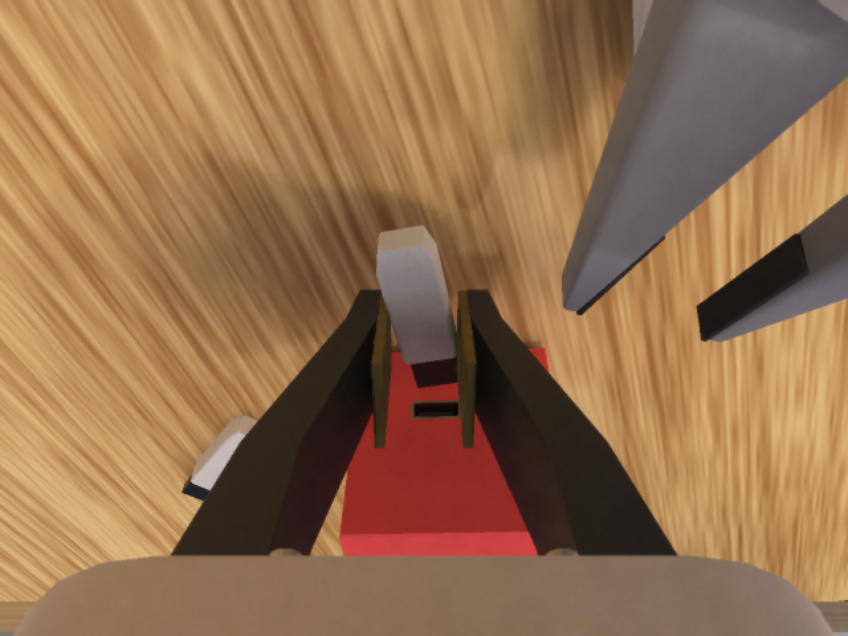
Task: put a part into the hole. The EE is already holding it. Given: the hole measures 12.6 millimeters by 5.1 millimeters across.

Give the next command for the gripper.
Tilt the part's back end 8° to the right, pivoting on its tip. Shift the part 1.4 mm to the left. Then guide it straight in.

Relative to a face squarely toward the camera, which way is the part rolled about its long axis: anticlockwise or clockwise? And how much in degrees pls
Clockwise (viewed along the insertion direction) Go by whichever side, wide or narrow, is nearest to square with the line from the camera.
10° clockwise

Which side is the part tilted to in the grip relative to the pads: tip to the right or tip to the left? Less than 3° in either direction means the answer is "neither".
Right

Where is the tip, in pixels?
(439, 379)

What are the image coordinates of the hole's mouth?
(436, 409)

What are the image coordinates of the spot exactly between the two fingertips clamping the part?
(423, 327)

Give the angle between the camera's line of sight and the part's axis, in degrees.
45

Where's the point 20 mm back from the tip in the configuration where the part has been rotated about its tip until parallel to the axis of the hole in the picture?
(435, 325)

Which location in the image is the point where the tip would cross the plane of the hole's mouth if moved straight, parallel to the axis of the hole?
(441, 410)
